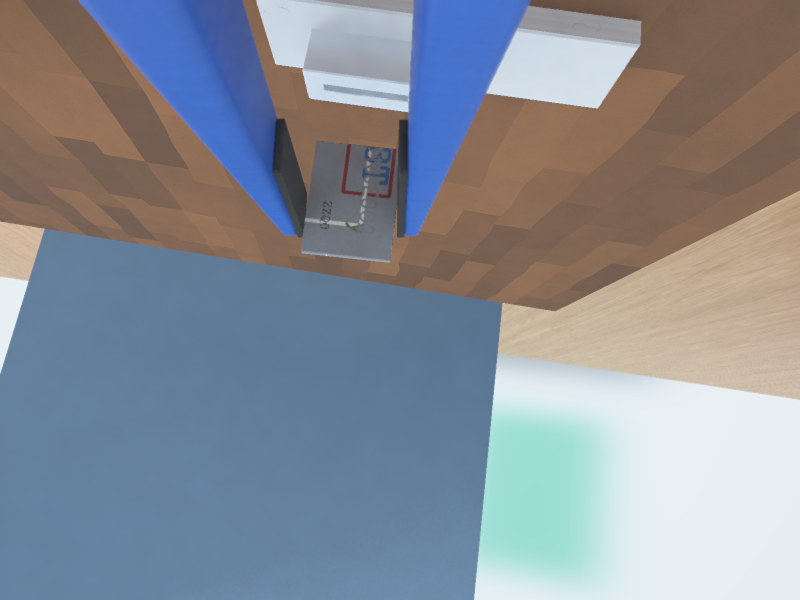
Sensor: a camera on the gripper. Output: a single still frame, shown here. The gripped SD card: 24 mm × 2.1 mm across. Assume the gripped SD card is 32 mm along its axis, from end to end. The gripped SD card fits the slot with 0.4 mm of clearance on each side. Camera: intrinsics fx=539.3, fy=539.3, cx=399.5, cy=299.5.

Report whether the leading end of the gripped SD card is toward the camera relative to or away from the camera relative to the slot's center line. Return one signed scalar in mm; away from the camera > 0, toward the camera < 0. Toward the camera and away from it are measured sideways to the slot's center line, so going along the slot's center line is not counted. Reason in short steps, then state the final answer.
Leading end at [359, 146], slot at [366, 93]
Gap along the axis ≈ 18.9 mm
Pushed straight in, it lands at [369, 87]
Its miss has a component of 6.9 px toward the camera
Scale that way ≈ 2.04 px/mm
Offset = 6.9 / 2.04 = 3.4 mm
Answer: -3.4

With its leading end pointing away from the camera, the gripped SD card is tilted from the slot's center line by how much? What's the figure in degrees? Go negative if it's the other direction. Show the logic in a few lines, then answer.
If it were straight, the gripped SD card would be seen about 62° from end-on
It's seen about 64° from end-on
Its tail end leans 64 - 62 = 2° away from the camera, so its leading end points toward the camera
Answer: -2

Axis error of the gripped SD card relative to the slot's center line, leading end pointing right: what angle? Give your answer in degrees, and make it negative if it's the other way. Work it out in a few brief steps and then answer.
Leading end at [359, 146]
30 mm back along its center line: [346, 250]
If it were straight, that would be at [342, 247]
The difference has a component of 4.3 px right
At about 3.77 px/mm, that's 4.3 / 3.77 = 1.1 mm
Its tail end leans asin(1.1 / 30) = 2° that way, so its leading end points left
Answer: -2

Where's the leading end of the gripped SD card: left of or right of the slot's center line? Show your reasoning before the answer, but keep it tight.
Leading end at [359, 146], slot at [366, 93]
Gap along the axis ≈ 18.9 mm
Pushed straight in, it lands at [369, 87]
Its miss has a component of 2.8 px right
Scale that way ≈ 3.48 px/mm
Offset = 2.8 / 3.48 = 0.8 mm
Answer: right

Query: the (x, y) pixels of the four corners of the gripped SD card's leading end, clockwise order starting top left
[316, 140], [402, 149], [402, 152], [317, 143]

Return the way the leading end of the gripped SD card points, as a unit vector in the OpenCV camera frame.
[0.11, -0.98, 0.18]
